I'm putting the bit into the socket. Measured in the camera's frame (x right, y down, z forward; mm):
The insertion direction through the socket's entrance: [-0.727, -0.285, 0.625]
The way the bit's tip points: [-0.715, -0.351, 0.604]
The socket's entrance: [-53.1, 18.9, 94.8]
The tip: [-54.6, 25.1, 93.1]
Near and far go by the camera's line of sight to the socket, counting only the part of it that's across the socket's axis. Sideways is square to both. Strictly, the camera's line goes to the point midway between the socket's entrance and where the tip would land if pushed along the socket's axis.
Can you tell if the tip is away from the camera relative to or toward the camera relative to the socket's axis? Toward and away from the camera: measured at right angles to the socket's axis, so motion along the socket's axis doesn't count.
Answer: Away
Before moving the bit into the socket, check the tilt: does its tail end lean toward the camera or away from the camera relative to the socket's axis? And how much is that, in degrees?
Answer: Away, 4 deg
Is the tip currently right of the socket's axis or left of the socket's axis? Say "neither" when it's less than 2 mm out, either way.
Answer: Left
